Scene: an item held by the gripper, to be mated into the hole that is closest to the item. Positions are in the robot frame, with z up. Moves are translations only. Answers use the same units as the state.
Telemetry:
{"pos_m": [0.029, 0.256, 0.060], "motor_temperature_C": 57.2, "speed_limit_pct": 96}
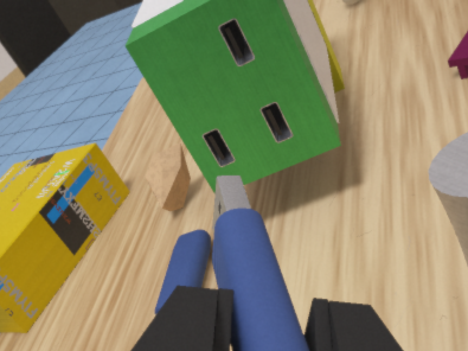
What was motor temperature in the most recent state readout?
57.2 C
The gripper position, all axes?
[0.029, 0.256, 0.060]
